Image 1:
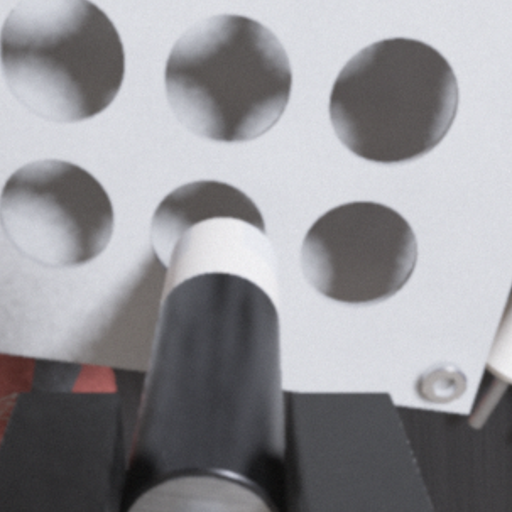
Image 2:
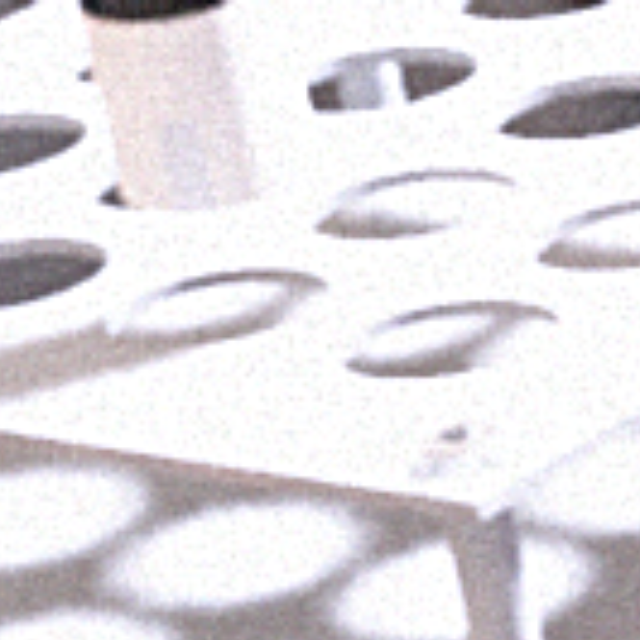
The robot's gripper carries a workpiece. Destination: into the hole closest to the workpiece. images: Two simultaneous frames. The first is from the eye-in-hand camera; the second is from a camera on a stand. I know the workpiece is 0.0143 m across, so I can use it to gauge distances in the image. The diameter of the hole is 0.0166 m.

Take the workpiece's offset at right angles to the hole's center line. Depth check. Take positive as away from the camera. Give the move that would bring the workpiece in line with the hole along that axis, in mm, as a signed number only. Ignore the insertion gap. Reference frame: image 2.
+1.8
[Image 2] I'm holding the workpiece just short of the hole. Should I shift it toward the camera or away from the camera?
I should shift it away from the camera.
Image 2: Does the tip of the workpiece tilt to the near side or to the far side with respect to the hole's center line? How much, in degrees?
Far side, 1°
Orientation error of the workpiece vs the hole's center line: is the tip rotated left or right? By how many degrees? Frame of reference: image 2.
Right, 1°
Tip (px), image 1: (223, 267)
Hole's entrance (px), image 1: (207, 236)
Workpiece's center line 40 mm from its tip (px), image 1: (207, 460)
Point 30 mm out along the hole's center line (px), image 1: (193, 340)
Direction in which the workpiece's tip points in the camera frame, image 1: [0.06, -0.53, 0.85]
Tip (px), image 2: (221, 182)
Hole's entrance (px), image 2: (221, 306)
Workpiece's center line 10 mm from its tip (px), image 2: (190, 54)
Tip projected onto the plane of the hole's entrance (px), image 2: (249, 309)
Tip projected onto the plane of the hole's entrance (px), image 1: (226, 237)
